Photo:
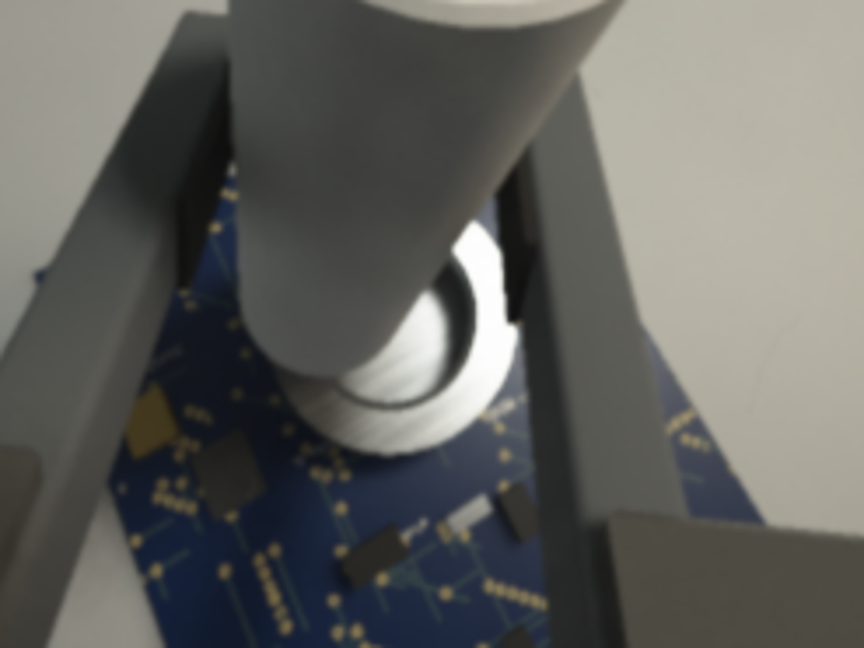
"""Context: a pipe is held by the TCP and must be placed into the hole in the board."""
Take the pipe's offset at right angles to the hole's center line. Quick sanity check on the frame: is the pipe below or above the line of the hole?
Above
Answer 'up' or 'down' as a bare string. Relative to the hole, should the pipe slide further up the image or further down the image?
down
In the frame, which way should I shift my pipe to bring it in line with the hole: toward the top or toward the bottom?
bottom
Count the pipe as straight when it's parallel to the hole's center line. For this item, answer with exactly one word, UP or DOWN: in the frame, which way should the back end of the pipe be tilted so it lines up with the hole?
DOWN
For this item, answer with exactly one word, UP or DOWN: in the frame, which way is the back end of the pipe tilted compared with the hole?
UP
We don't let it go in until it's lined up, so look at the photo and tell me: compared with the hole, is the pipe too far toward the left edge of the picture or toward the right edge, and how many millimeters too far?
Toward the left edge, 10.2 mm
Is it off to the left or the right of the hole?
left
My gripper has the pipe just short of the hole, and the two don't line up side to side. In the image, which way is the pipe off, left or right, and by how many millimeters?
Left, 10.2 mm
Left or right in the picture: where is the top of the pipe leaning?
Right
